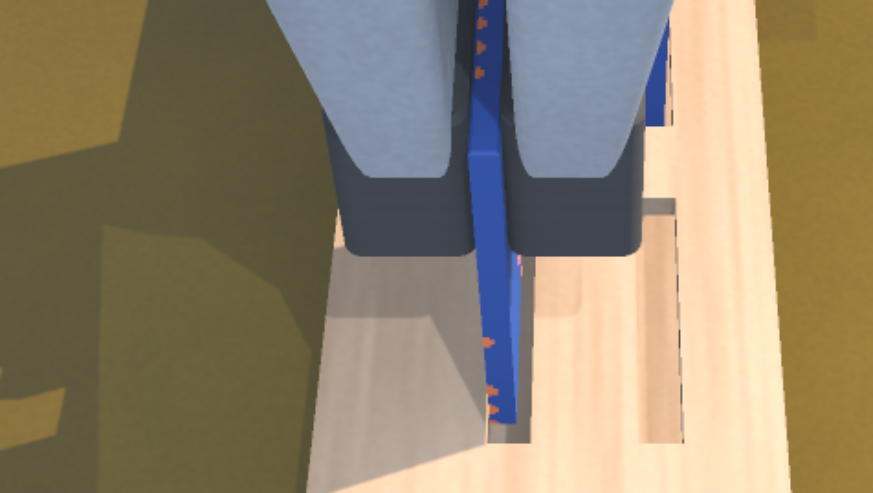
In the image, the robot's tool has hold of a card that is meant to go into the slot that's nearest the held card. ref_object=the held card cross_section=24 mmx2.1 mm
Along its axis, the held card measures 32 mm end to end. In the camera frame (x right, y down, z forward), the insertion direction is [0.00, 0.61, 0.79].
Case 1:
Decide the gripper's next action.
It's lined up and straight, so slide it straight in.
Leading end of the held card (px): (507, 304)
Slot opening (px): (512, 314)
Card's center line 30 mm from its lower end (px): (491, 45)
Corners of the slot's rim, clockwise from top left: (495, 198), (537, 198), (530, 443), (485, 443)
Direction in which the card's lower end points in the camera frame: [0.00, 0.61, 0.79]
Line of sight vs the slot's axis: 37°
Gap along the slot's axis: 1.3 mm
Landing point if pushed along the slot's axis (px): (508, 314)
